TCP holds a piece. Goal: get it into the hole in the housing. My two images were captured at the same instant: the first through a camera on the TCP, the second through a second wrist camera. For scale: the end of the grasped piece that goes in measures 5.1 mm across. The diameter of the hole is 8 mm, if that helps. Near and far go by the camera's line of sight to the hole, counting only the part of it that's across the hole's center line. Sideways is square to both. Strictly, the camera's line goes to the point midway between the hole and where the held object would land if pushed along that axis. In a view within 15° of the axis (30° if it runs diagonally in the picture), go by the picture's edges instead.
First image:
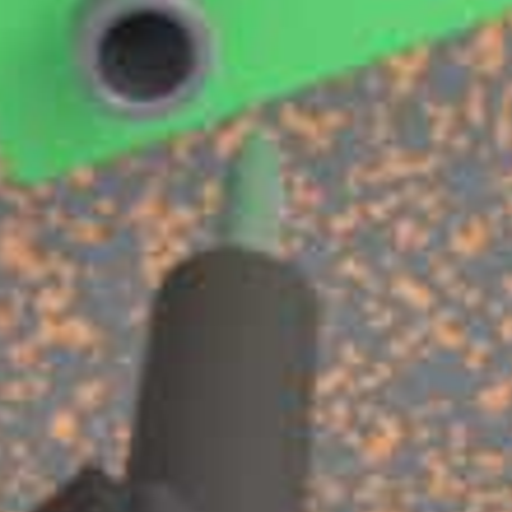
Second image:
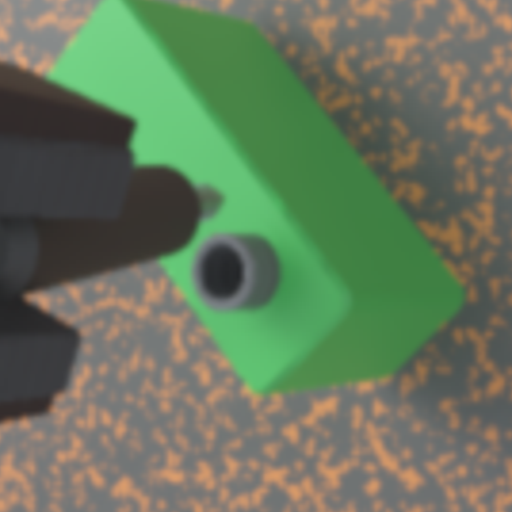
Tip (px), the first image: x=257, y=121
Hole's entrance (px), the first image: x=144, y=59
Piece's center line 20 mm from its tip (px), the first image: x=239, y=282
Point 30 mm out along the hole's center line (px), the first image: x=188, y=229
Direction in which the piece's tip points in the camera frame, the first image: [0.21, -0.67, 0.72]
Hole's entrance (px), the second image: x=220, y=272
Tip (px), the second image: x=223, y=198
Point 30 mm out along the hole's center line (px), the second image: x=75, y=274
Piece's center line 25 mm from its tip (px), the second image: x=151, y=211
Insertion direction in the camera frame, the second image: [0.57, -0.02, 0.82]
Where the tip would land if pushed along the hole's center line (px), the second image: x=228, y=198
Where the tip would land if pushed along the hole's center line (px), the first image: x=255, y=115
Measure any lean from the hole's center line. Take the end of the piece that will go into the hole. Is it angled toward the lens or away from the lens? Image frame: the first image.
Toward the lens
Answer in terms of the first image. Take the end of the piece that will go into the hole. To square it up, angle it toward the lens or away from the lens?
Away from the lens
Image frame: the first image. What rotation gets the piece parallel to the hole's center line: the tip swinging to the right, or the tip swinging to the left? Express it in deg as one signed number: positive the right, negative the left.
-15
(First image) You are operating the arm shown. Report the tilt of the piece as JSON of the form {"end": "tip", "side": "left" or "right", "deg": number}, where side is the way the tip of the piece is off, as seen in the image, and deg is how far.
{"end": "tip", "side": "right", "deg": 15}
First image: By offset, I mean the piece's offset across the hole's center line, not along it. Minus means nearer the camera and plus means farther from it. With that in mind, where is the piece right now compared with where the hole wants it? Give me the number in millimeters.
+7.8 mm
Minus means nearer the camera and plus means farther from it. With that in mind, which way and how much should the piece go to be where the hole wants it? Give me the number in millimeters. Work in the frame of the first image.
-7.8 mm
